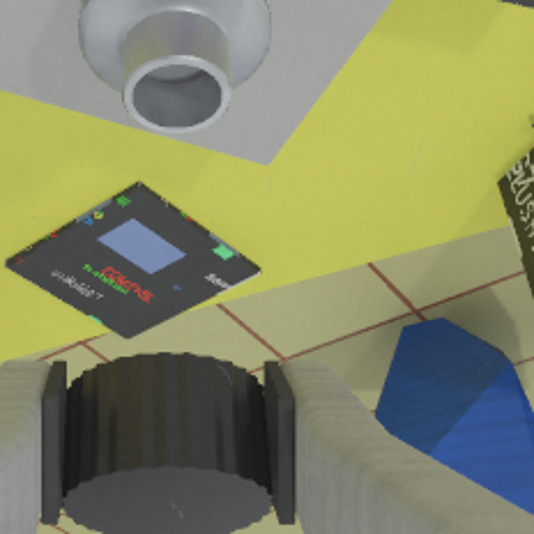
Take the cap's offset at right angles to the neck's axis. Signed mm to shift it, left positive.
-3.1 mm

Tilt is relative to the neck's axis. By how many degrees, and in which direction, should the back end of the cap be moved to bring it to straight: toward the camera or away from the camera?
5°, toward the camera

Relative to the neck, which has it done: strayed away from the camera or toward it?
toward

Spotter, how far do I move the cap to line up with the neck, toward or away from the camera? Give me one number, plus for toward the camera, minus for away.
-2.2 mm

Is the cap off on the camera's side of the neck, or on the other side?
the camera's side
